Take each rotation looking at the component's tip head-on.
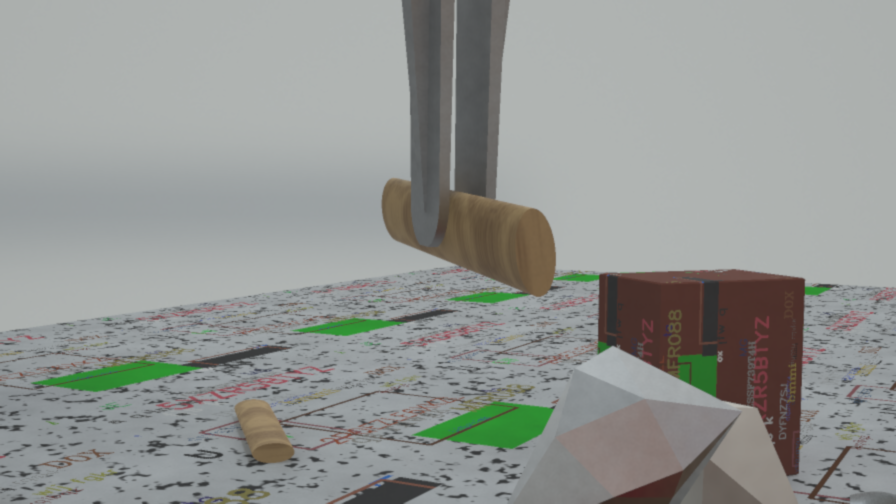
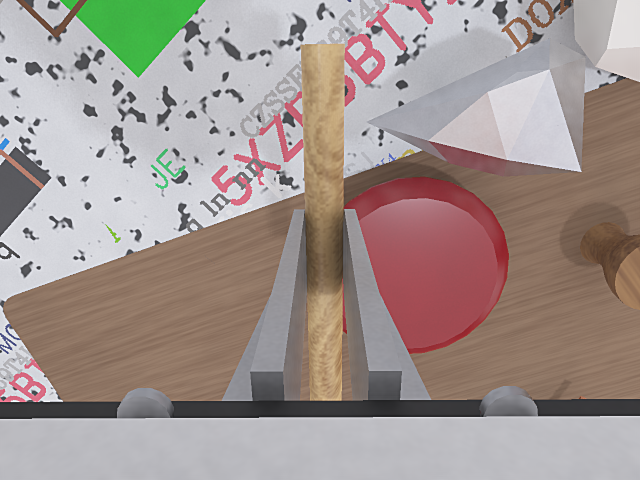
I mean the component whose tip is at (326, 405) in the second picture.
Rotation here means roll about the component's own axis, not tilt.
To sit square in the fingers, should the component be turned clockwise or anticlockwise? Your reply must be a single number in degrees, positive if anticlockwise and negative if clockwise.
-9
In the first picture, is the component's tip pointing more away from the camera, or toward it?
toward
